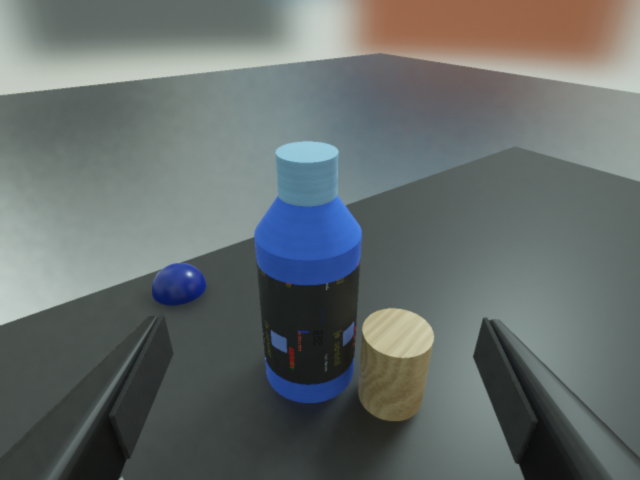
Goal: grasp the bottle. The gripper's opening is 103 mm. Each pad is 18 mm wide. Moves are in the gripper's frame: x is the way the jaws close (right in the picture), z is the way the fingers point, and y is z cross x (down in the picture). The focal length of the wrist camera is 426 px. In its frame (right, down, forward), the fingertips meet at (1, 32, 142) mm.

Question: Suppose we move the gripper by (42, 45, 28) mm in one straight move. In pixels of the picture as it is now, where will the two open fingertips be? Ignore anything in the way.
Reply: (300, 366) and (533, 368)

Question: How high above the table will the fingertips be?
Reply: 54 mm

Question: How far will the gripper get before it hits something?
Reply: All the way

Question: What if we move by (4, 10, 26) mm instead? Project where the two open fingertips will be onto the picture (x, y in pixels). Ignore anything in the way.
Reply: (204, 307) and (464, 309)

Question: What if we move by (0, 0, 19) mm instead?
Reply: (185, 299) and (461, 301)

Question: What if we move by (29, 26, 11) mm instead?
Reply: (264, 365) and (530, 367)

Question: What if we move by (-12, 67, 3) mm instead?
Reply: (171, 446) and (415, 449)

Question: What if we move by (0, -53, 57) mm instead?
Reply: (191, 127) and (458, 129)

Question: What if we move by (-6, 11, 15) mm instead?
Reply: (171, 326) and (443, 329)

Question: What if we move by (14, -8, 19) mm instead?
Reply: (221, 282) and (505, 285)
